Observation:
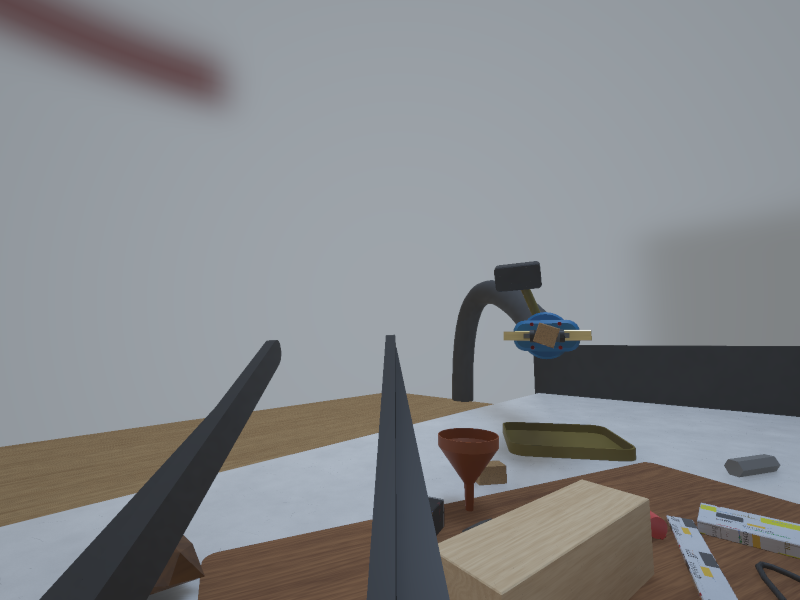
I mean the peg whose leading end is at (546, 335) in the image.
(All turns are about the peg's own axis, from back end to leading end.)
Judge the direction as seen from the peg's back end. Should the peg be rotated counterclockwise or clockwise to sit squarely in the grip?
Clockwise

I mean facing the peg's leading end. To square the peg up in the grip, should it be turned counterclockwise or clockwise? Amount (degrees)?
Counterclockwise, 20°

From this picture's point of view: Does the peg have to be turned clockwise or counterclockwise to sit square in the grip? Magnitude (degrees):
Counterclockwise, 20°
